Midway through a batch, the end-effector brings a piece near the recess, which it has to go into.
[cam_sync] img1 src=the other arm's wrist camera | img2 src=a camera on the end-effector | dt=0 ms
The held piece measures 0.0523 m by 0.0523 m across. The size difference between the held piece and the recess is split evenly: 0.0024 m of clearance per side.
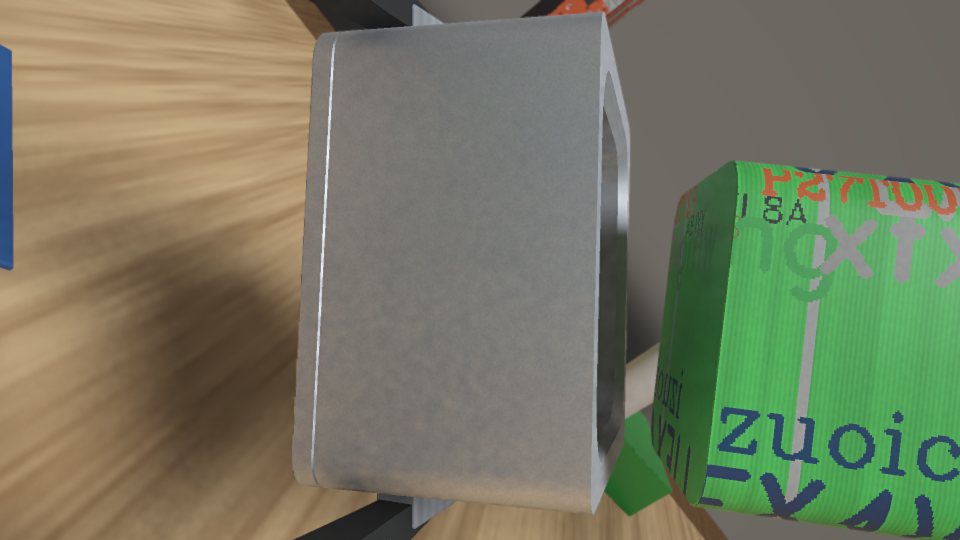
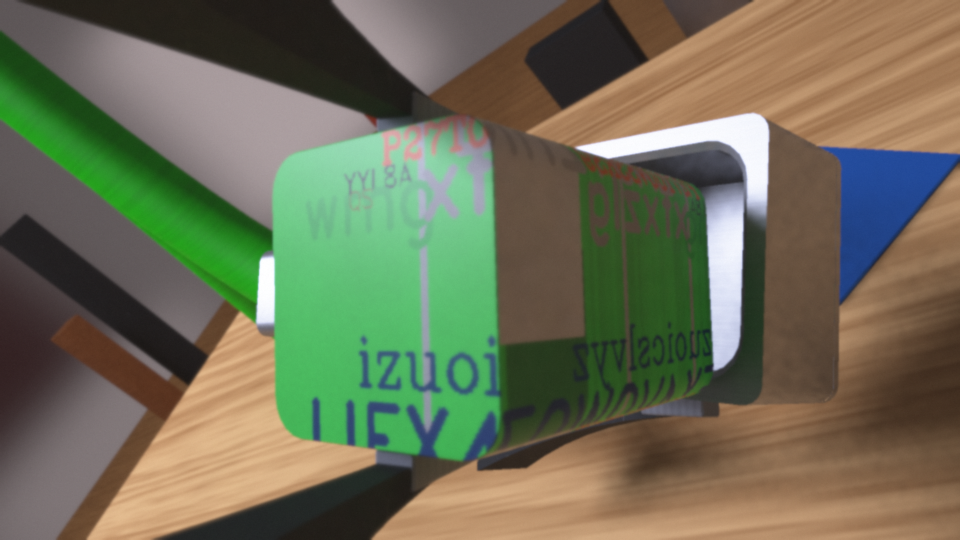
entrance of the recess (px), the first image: (615, 273)
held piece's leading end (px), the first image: (685, 325)
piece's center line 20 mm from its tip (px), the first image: (802, 339)
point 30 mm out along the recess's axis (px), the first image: (793, 276)
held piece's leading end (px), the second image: (611, 290)
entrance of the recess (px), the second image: (639, 261)
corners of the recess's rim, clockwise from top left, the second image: (565, 171), (741, 142), (734, 375), (555, 360)
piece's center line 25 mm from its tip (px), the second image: (560, 290)
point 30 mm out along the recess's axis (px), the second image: (567, 246)
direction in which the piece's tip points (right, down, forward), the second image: [0.61, 0.03, 0.79]
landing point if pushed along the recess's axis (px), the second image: (639, 294)
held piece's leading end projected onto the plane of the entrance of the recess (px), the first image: (614, 323)
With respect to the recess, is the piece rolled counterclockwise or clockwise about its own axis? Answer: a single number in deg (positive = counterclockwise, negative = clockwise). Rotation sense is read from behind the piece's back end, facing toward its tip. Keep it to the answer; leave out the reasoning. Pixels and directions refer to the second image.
2
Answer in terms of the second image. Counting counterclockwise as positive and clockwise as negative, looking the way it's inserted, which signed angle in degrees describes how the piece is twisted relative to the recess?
2°
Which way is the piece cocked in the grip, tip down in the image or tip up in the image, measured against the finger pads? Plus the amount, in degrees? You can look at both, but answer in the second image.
0 degrees
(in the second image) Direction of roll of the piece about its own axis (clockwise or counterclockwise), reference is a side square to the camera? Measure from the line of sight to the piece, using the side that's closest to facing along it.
counterclockwise
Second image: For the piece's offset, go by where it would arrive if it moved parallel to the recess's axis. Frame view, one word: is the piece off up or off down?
down
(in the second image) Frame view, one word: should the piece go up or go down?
up
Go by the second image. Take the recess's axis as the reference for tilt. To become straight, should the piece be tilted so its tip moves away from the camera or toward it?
It should be tilted so its tip moves toward the camera.
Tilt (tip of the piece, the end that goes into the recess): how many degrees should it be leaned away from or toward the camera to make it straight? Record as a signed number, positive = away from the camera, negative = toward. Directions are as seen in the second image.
-11°
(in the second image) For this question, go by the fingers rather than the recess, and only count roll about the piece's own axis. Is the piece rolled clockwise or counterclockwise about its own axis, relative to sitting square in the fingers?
counterclockwise
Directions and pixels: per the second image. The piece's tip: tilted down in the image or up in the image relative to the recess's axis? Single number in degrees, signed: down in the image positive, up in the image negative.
-4
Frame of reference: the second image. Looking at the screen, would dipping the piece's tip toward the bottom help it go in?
Yes
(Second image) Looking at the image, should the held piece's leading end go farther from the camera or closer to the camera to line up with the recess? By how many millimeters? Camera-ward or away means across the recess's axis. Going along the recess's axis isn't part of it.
1.8 mm farther
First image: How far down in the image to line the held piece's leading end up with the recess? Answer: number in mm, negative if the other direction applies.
-9.1
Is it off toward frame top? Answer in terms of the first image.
No
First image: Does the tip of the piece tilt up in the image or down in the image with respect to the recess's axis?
up
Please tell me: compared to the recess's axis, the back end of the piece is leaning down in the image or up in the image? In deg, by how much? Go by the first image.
6 degrees down
